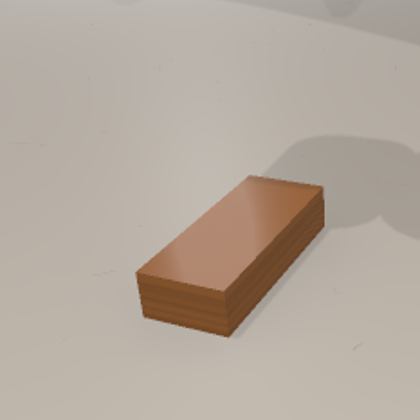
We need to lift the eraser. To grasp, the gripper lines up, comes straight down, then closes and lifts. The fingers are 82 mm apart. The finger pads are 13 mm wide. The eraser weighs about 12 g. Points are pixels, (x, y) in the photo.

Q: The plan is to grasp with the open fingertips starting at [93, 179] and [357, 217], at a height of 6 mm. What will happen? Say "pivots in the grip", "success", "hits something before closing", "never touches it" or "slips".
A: success
